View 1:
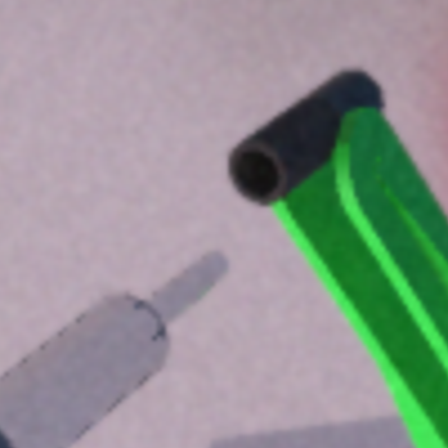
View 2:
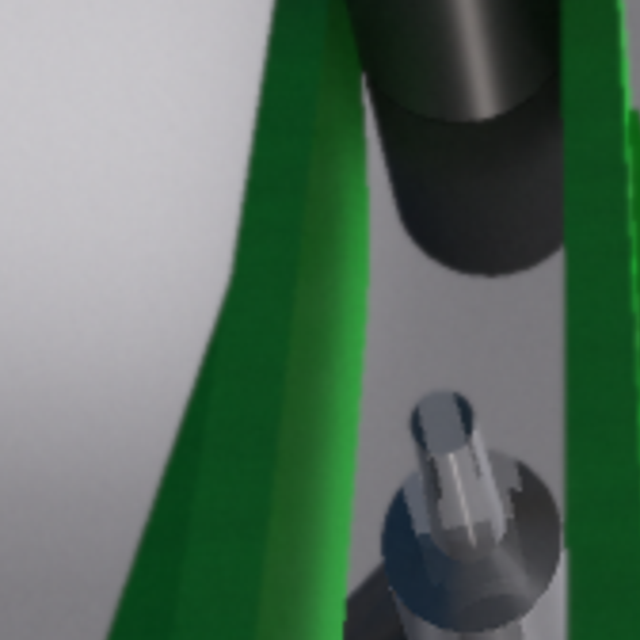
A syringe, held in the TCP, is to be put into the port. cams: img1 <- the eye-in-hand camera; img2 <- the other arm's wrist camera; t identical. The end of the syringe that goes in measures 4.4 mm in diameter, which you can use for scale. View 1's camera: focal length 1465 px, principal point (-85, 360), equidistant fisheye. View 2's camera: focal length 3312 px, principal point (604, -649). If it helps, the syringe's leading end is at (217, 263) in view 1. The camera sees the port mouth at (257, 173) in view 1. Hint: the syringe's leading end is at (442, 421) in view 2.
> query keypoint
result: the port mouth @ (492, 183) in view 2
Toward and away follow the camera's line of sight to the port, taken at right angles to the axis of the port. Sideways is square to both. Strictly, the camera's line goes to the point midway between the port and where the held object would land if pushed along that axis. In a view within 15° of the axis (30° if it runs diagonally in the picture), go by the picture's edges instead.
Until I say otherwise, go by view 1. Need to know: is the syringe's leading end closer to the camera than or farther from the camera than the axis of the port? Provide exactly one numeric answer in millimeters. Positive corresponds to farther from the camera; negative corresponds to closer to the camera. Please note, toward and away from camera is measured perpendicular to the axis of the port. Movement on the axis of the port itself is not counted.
-1.6
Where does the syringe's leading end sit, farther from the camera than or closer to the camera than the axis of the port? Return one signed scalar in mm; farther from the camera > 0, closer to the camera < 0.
-1.6
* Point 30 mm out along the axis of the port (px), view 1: (142, 260)
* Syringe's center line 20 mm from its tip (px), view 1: (132, 332)
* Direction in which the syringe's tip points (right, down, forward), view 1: [0.64, -0.45, 0.63]
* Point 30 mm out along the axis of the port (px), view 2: (530, 391)
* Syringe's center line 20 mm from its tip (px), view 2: (470, 535)
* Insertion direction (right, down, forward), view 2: [-0.04, -0.59, -0.80]
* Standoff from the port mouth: 20.9 mm
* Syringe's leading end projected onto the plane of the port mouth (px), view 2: (406, 278)
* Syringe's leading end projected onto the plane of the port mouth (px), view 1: (291, 202)
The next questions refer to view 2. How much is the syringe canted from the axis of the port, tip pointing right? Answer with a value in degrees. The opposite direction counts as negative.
0
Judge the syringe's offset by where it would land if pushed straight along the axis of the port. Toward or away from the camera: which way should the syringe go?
Away from the camera
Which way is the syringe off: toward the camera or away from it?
Toward the camera, 3.6 mm.
